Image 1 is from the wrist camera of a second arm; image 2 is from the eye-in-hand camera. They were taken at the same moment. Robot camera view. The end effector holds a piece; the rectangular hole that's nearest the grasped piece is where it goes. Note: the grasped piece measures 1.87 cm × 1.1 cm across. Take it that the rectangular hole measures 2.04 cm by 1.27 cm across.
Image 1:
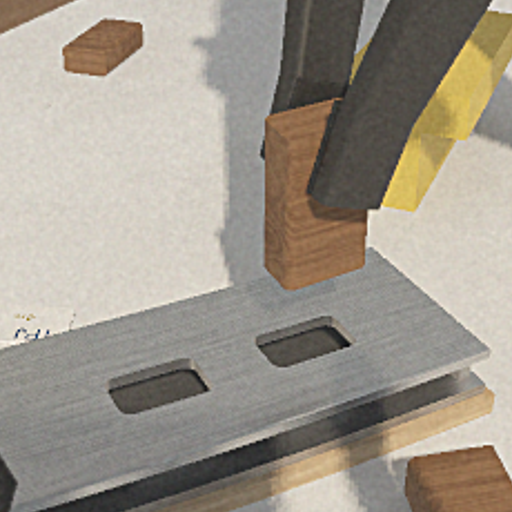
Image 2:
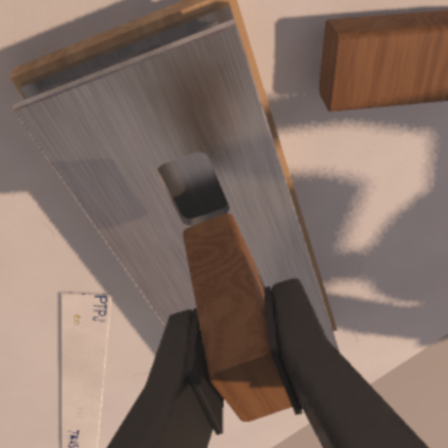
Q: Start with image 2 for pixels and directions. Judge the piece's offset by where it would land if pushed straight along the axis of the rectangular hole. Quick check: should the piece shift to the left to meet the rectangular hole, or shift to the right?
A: It should shift to the left.

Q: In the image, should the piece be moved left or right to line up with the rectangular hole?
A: Left

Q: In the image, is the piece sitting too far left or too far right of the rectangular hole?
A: Right

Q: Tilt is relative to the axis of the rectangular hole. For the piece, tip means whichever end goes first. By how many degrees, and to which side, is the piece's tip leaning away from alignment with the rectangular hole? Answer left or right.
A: 3.6 degrees, left
